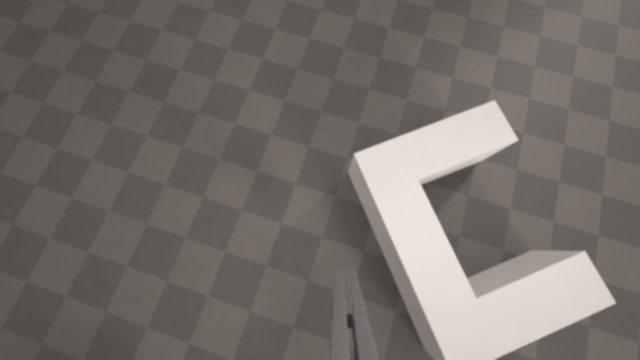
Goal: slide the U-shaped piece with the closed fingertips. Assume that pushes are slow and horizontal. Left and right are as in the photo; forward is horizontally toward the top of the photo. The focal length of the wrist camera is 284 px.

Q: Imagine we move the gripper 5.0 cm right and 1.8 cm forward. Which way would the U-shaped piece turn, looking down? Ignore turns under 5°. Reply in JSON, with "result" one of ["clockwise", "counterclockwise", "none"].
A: {"result": "none"}

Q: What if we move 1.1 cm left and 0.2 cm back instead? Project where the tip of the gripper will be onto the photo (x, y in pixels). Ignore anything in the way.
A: (320, 280)

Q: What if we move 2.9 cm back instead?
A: (346, 346)

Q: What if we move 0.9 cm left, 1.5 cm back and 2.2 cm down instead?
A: (324, 301)
